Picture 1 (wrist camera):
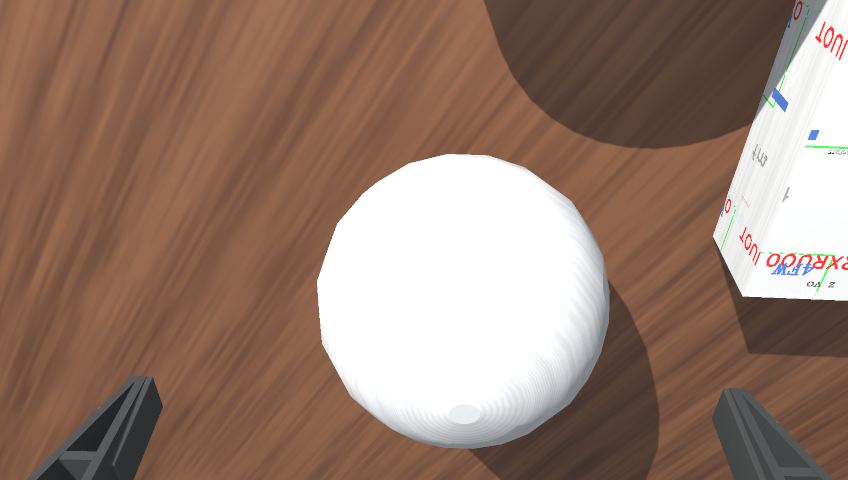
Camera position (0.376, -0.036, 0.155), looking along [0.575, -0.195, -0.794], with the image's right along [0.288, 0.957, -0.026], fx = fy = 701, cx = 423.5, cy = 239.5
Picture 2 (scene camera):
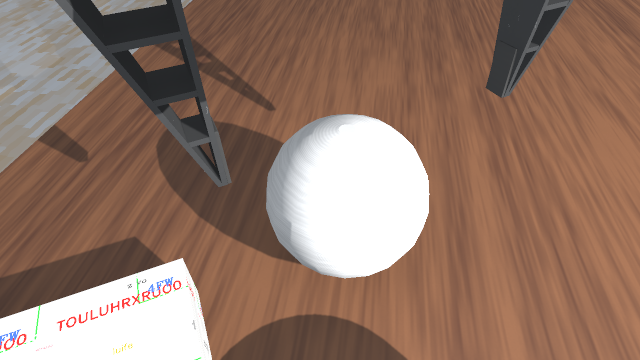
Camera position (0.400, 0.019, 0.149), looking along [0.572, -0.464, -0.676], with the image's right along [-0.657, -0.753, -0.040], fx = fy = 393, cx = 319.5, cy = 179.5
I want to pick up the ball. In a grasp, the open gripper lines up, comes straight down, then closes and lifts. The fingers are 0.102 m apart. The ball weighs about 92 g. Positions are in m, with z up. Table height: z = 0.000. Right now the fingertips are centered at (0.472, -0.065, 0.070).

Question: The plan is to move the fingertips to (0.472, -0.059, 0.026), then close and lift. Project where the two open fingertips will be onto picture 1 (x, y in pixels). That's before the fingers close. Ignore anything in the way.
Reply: (243, 239) and (687, 246)

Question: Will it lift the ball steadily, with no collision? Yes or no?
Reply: Yes

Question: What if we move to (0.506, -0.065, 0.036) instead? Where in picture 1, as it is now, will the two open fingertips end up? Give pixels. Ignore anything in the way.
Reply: (271, 370) and (680, 378)
